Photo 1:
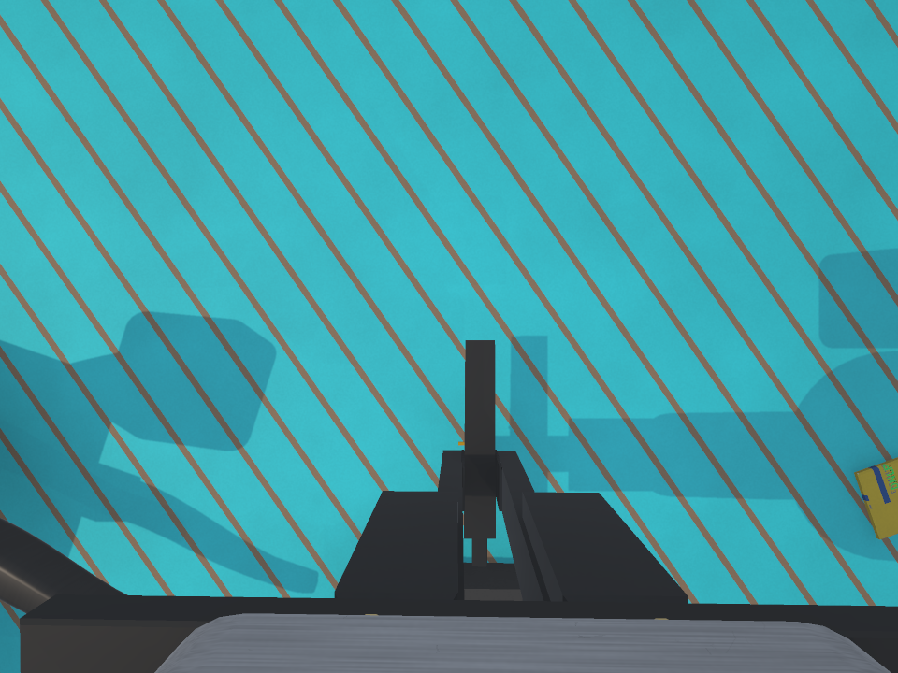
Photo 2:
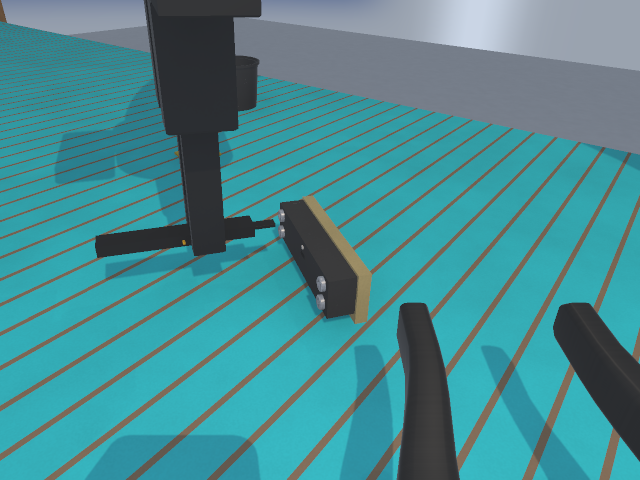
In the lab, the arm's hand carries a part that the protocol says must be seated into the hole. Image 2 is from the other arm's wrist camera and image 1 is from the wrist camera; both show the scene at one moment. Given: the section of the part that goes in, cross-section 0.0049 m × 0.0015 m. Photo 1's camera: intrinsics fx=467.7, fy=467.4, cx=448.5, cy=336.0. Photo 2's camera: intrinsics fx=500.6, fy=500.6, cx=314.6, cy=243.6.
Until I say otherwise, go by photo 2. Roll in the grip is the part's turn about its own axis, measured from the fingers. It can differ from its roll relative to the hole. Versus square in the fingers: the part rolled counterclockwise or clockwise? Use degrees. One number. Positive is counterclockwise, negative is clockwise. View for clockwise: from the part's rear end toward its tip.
0
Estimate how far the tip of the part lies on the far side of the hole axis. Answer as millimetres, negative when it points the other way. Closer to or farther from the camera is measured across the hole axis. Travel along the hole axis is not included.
7
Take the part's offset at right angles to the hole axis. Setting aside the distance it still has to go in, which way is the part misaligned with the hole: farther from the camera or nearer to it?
Farther
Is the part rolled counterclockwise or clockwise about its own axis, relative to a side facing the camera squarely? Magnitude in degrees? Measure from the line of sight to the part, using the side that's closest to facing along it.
Hard to tell from this view: somewhere between 43° clockwise and 1° clockwise. I'd look again from closer, or from another side.
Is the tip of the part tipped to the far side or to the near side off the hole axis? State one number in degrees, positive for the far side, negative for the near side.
1
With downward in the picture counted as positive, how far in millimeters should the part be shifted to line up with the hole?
+16 mm
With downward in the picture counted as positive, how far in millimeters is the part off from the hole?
-16 mm
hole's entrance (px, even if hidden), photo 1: (437, 576)
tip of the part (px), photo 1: (479, 565)
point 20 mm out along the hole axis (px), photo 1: (437, 518)
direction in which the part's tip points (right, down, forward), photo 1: [0.00, 1.00, 0.01]
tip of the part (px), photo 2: (274, 222)
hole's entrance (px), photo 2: (302, 254)
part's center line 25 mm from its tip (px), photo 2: (217, 230)
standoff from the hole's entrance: 9 mm
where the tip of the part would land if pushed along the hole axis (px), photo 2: (293, 220)
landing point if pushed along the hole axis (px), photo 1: (479, 592)
